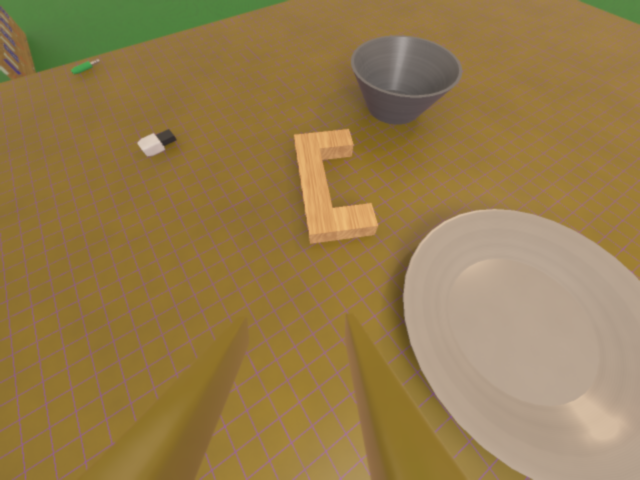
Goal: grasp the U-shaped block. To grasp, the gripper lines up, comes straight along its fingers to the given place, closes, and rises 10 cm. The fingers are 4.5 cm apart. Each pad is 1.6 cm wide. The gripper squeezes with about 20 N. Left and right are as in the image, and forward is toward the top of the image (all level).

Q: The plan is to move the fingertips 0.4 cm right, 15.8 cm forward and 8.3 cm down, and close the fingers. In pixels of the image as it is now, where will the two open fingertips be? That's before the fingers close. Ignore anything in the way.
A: [291, 183] and [334, 182]

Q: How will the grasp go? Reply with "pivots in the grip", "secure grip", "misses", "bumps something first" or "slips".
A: secure grip

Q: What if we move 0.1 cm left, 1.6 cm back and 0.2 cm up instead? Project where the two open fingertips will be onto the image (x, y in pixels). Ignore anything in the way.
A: [240, 367] and [345, 364]

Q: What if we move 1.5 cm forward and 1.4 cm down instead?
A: [258, 304] and [341, 302]

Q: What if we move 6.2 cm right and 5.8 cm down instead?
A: [362, 343] and [429, 341]

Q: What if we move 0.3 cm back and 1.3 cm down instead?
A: [253, 340] and [342, 337]
